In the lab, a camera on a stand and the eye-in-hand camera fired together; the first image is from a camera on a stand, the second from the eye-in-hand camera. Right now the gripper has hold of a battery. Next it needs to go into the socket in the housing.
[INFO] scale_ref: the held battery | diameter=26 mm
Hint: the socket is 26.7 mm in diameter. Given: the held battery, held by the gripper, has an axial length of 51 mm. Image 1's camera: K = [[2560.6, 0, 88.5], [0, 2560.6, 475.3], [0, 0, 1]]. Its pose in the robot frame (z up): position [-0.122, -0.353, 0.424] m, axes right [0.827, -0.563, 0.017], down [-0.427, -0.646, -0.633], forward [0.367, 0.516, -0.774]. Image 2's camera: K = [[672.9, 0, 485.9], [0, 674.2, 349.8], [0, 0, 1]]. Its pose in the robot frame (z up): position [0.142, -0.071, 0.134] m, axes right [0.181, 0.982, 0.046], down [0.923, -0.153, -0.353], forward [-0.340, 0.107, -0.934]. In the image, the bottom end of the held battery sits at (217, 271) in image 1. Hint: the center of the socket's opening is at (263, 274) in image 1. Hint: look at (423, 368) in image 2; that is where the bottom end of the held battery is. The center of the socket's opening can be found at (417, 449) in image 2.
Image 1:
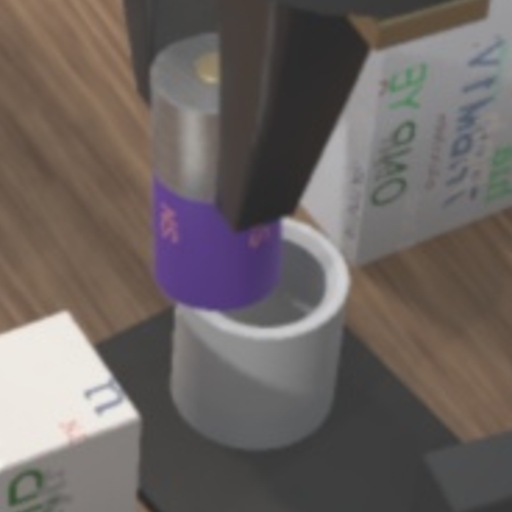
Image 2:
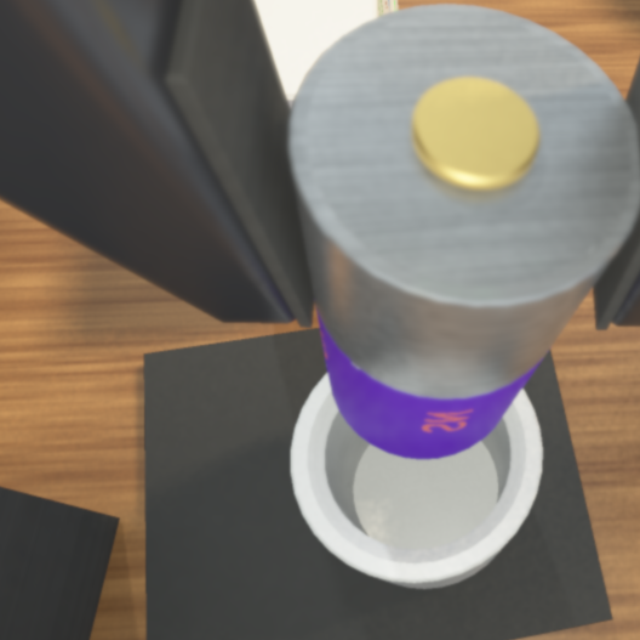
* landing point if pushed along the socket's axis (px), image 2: (424, 378)
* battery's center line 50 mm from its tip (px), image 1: (218, 71)
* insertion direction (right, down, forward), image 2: [-0.05, 0.35, 0.93]
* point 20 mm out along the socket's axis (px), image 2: (409, 411)
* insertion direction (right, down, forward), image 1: [-0.02, 0.63, 0.77]
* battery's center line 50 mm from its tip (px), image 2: (474, 137)
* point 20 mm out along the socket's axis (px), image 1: (270, 205)
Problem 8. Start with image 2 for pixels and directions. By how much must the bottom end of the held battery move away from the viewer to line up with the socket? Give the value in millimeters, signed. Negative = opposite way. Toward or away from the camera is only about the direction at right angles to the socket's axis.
-10.2
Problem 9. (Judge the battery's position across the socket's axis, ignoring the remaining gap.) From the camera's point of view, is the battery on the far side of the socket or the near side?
The far side
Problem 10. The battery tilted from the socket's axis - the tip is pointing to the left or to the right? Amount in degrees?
left, 6 degrees
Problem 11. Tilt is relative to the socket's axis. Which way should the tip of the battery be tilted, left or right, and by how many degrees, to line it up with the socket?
Right, 6 degrees
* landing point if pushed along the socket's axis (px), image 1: (216, 286)
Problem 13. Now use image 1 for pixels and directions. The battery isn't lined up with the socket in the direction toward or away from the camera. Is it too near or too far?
Too near
